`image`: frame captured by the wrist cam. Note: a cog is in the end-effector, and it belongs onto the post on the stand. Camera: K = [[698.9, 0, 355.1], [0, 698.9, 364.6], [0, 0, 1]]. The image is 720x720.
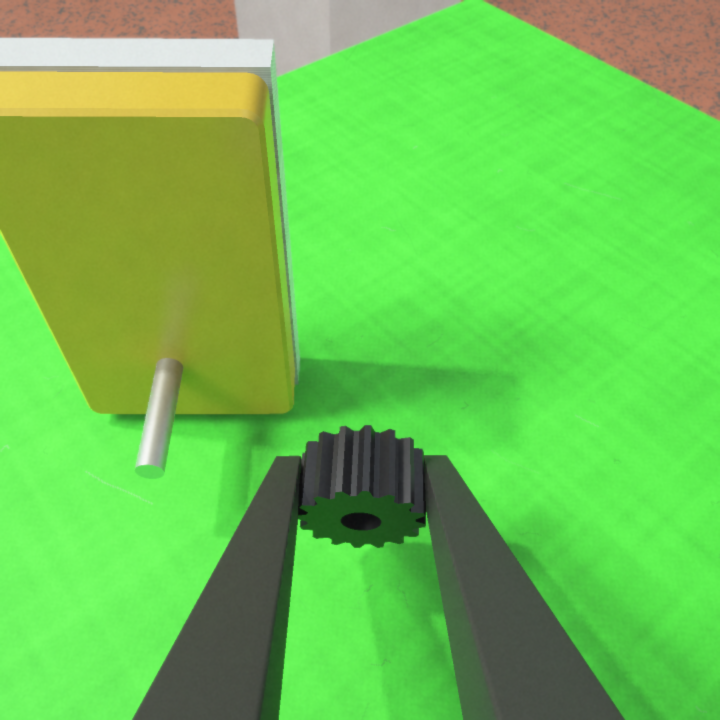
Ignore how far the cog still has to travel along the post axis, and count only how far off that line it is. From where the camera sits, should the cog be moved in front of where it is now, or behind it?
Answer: behind
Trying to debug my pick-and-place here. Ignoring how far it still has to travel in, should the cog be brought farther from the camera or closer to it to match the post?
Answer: Farther
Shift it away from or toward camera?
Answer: Away
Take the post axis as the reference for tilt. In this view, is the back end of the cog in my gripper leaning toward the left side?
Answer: Yes
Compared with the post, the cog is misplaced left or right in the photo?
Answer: Right
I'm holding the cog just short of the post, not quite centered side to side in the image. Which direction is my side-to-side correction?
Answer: Leftward.
